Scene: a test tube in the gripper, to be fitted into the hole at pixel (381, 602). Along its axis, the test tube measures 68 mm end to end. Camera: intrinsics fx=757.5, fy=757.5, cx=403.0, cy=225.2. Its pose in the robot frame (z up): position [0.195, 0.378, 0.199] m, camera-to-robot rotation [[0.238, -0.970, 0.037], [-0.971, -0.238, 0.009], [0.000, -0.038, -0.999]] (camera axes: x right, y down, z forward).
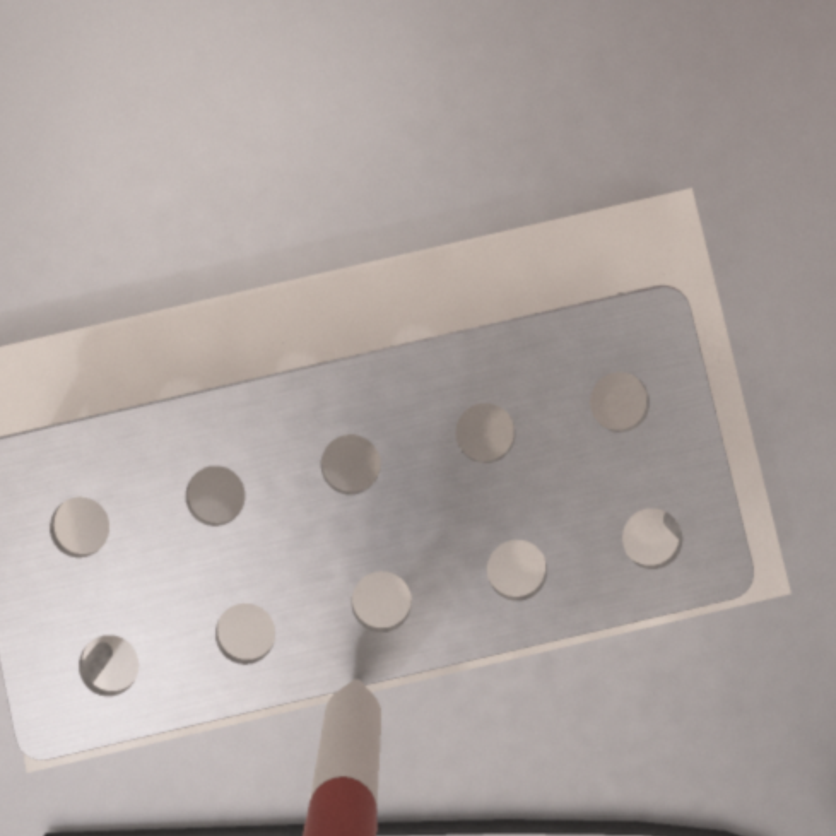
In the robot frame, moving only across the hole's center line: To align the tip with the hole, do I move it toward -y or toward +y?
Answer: -y

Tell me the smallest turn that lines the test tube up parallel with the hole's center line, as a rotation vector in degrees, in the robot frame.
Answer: [0, 0, 0]

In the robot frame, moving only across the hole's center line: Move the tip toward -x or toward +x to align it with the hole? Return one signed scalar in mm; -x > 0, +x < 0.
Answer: -16.4

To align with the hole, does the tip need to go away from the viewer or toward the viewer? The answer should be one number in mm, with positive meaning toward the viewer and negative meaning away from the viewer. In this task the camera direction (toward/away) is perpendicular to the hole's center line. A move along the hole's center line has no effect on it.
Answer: 16.1

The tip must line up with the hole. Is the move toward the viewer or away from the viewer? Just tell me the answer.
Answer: Toward
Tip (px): (356, 686)
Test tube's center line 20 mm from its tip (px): (349, 752)
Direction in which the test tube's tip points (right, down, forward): [0.00, 0.04, 1.00]
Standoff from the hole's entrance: 1.1 mm
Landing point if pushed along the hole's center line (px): (356, 682)
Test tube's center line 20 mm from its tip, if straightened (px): (349, 752)
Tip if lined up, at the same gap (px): (381, 604)
